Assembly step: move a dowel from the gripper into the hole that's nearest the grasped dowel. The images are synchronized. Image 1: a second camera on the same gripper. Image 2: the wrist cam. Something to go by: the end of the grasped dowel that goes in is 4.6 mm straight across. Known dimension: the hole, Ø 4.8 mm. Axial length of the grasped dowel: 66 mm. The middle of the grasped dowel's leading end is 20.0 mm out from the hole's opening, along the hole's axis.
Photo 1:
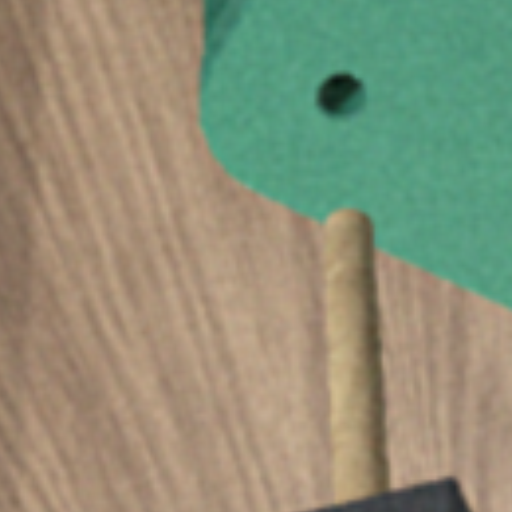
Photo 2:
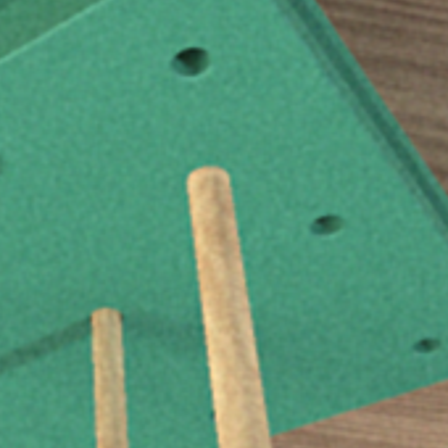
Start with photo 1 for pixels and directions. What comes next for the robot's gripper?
It's lined up and straight, so slide it straight in.
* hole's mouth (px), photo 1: [342, 96]
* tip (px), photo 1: [348, 229]
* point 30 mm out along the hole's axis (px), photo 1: [352, 303]
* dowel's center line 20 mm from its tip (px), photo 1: [356, 384]
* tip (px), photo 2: [208, 180]
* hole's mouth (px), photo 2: [191, 64]
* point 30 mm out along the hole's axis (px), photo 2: [217, 249]
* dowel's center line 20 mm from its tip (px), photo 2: [228, 327]
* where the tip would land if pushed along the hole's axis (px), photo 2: [191, 64]
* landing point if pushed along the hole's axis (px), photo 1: [342, 96]
